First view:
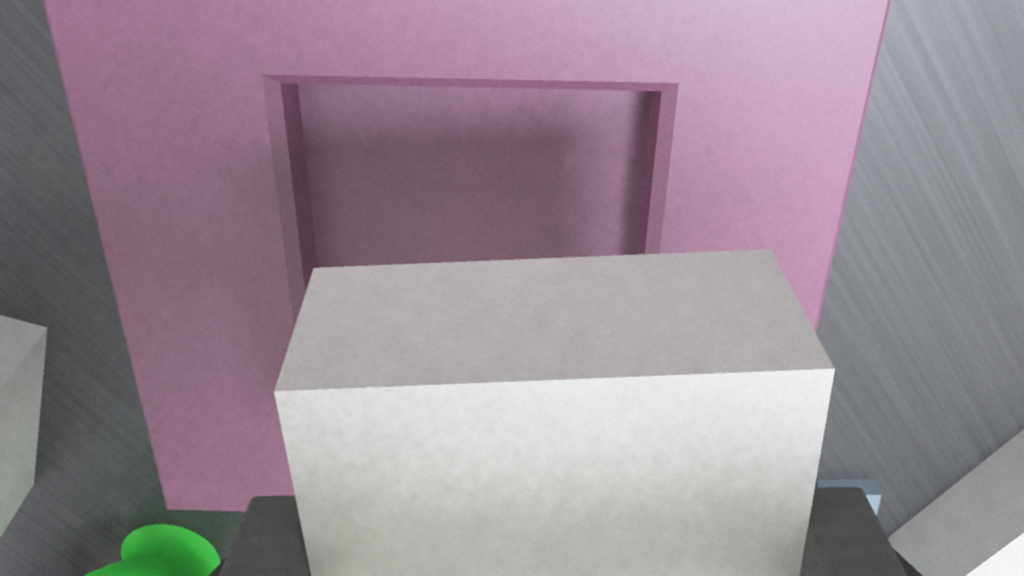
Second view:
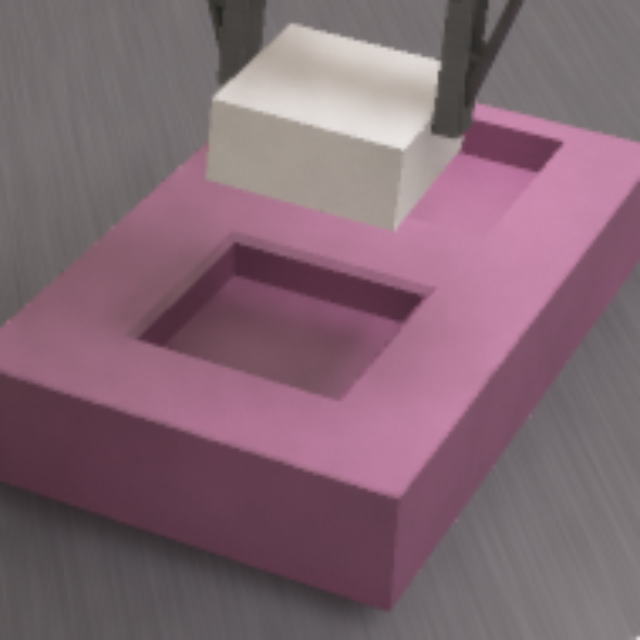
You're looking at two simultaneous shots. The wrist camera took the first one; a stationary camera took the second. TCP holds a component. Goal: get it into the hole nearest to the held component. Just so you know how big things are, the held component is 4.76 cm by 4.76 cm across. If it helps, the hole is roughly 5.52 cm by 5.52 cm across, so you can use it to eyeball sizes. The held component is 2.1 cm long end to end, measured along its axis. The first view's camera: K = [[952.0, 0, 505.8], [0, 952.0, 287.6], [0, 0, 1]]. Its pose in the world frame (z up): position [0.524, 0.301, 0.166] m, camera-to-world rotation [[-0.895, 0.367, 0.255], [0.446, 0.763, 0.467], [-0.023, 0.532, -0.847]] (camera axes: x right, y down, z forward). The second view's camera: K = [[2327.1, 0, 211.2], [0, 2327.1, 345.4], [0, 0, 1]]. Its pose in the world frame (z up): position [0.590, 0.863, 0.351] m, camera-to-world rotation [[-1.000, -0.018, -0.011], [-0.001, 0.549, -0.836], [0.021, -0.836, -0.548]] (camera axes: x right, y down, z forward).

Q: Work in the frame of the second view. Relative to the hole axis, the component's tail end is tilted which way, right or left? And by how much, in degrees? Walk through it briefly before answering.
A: Leading end at (336,163)
20 mm back along its center line: (344,89)
If it were straight, that would be at (340,89)
The difference has a component of 3.9 px right
At about 4.23 px/mm, that's 3.9 / 4.23 = 0.9 mm
Its tail end leans asin(0.9 / 20) = 3° that way, so its leading end points left
=> 3 degrees right
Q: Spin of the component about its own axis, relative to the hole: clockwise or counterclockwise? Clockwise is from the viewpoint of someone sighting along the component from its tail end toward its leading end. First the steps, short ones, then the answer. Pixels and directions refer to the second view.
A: Across its leading end, its midline runs from (246,138) to (428,188)
Matched to the hole, that would run from (248,136) to (426,190)
So it's rolled about 3° counterclockwise
=> Counterclockwise
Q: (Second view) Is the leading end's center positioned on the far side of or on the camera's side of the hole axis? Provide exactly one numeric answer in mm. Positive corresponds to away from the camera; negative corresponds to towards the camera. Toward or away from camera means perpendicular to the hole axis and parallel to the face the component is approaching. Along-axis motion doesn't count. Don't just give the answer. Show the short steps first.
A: The second view: leading end at (336,163), hole at (283,311)
The first view: leading end at (545,436), hole at (471,258)
Let g be the gap along the axis, d the offset away from the second view's camera, and s the offset to the right in the second view
s ≈ 11.2 mm
In the second view it looks 36.4 mm out along the axis: 0.84 g + 0.54 d - 0.01 s = 36.4
In the first view it looks 19.7 mm out along the axis: 0.51 g - 0.75 d - 0.42 s = 19.7
Solving: g = 44.8 mm, d = -2.1 mm
=> -2.1
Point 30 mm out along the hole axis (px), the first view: (458,374)
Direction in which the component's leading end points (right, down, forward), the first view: [-0.02, -0.51, 0.86]
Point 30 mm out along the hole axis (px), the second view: (287,208)
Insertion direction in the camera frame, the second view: [-0.02, 0.84, 0.55]
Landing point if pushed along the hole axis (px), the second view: (327,318)
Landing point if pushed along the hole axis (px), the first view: (542,247)
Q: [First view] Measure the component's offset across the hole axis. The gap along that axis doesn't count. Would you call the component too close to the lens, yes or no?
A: Yes
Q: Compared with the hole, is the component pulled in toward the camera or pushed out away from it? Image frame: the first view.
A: Pulled in
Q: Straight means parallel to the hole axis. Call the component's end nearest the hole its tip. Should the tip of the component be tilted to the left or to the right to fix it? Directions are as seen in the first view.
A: The tip should be tilted to the right.
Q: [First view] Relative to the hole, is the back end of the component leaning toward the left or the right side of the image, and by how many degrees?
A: Toward the right side, 2 degrees
